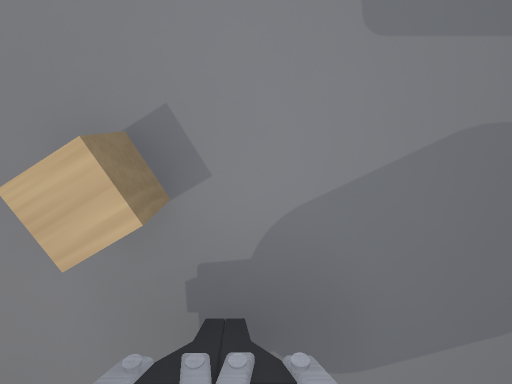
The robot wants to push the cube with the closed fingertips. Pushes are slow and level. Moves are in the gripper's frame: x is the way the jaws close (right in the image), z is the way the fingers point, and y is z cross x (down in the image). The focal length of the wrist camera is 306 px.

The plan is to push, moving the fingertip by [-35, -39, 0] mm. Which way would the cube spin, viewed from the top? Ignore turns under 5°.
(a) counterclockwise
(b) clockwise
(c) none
b

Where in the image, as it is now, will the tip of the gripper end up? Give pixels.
[97, 233]
